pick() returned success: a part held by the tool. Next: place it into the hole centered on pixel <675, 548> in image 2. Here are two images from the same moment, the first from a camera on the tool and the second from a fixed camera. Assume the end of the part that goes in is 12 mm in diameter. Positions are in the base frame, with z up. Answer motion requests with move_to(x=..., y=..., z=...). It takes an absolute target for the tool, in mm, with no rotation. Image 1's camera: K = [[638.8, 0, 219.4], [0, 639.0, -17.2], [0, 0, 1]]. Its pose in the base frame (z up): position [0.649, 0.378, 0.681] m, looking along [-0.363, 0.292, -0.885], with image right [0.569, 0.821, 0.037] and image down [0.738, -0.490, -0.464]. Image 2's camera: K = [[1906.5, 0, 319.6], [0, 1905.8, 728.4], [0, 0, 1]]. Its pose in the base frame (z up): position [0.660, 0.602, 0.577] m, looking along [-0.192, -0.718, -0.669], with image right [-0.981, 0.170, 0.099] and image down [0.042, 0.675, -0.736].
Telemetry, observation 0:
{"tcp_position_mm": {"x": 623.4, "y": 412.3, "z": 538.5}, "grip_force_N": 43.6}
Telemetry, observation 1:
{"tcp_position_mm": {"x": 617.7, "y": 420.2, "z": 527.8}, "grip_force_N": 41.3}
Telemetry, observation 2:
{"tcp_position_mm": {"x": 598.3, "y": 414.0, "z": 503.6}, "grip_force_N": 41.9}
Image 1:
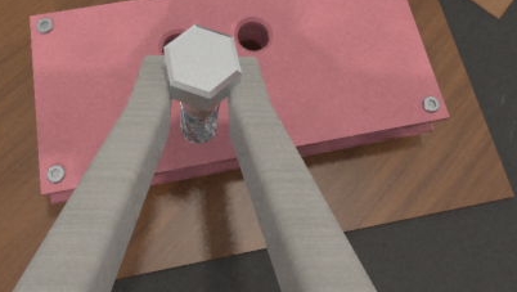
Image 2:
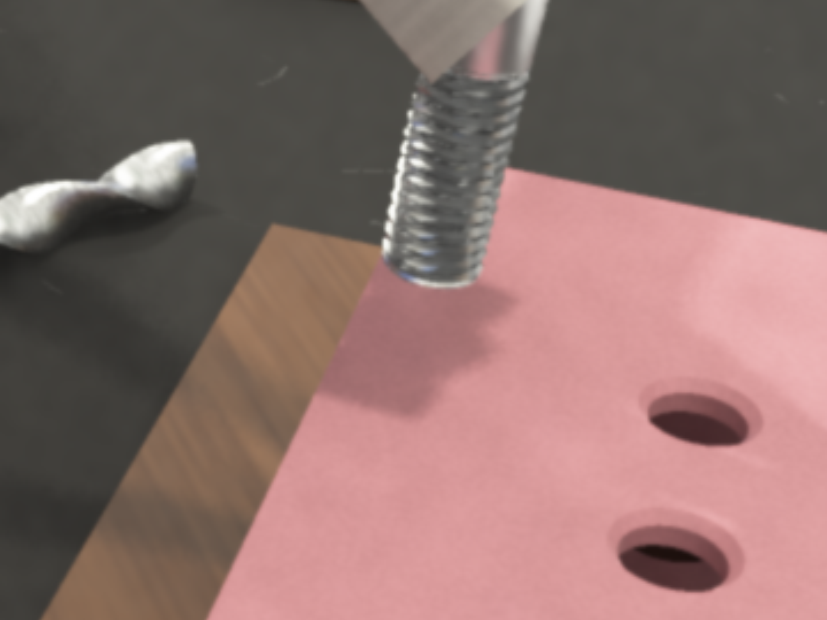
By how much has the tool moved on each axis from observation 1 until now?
{"x": -19.4, "y": -6.2, "z": -24.2}
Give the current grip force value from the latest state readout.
41.9 N
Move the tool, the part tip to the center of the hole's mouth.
move_to(x=577.9, y=452.7, z=491.4)
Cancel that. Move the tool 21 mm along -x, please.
move_to(x=577.3, y=414.0, z=503.6)
